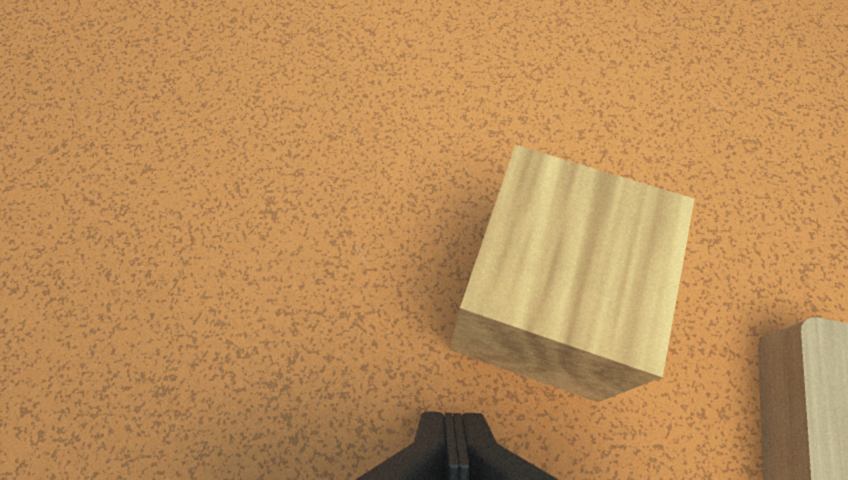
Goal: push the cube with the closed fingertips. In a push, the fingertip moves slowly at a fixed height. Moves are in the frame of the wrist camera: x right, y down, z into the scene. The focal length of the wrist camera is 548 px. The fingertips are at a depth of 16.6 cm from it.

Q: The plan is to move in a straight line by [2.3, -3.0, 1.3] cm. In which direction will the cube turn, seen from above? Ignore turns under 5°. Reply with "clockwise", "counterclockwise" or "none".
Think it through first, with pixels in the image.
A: The push goes from [451, 442] to [521, 334].
In the image, it goes mostly up.
The center of mass is at [559, 282]. Projected to the push's height, it's at [546, 298].
The push's line passes through the center of mass.
Pushing up, through the center of mass, slides it with almost no turn.
Answer: none
